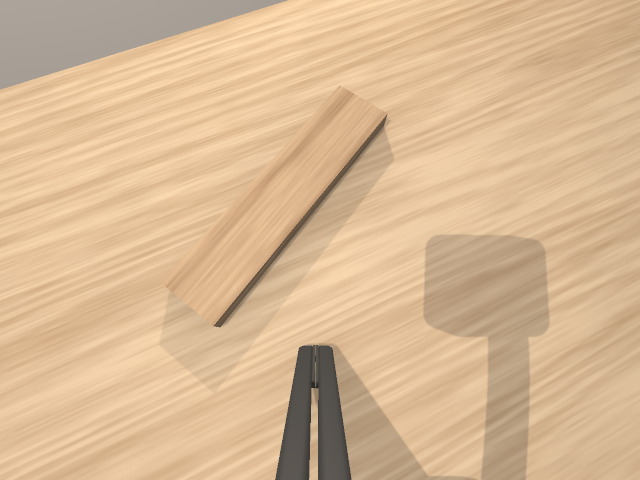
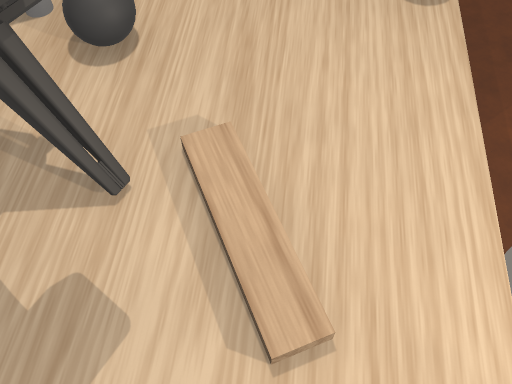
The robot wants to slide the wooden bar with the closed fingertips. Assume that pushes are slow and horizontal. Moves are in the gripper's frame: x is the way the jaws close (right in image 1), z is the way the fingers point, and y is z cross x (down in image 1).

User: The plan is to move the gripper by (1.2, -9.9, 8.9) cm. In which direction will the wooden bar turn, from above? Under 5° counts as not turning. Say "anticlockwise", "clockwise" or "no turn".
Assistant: anticlockwise

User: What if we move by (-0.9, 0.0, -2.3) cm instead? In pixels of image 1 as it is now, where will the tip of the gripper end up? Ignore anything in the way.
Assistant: (296, 383)

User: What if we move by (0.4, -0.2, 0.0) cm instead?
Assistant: (323, 345)
